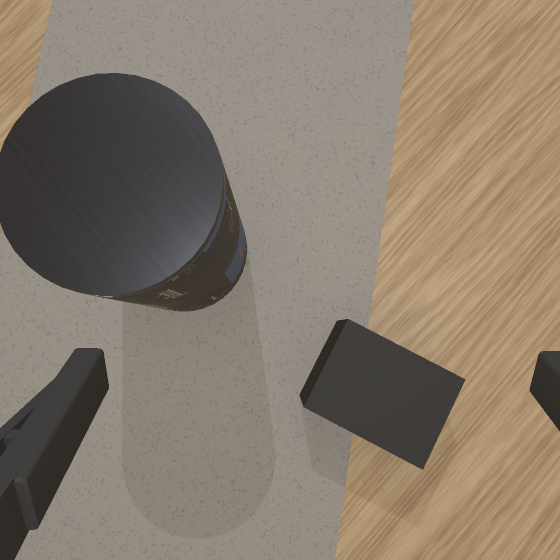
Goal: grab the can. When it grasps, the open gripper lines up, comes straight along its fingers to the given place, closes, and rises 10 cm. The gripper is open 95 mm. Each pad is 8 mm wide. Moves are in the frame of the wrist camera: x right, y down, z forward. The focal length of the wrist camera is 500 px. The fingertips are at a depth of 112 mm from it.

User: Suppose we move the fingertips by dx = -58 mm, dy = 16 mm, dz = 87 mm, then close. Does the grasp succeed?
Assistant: No.
